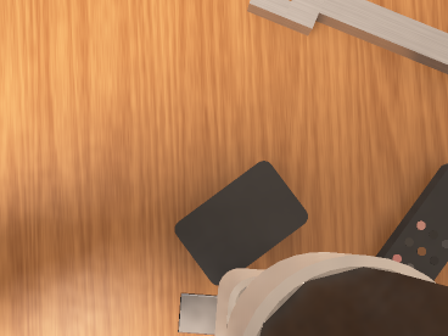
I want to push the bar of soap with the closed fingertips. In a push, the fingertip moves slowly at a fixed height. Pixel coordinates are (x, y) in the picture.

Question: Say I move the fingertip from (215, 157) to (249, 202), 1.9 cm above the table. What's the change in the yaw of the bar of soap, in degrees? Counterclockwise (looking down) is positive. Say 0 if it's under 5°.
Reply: -23
